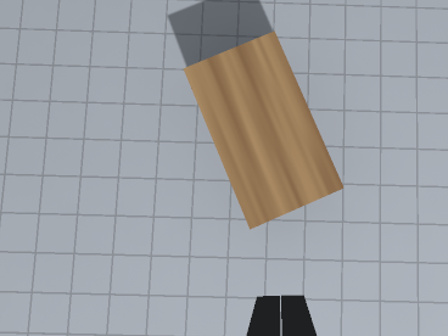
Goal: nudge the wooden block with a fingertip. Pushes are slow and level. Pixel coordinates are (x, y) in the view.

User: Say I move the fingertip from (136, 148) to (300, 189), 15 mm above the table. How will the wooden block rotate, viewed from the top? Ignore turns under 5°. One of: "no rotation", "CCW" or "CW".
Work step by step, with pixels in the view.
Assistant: In the view, it goes mostly right.
The center of mass is at (263, 130).
The push's line passes below the center of mass.
Pushing right, below the center of mass, turns it counterclockwise.
Answer: CCW
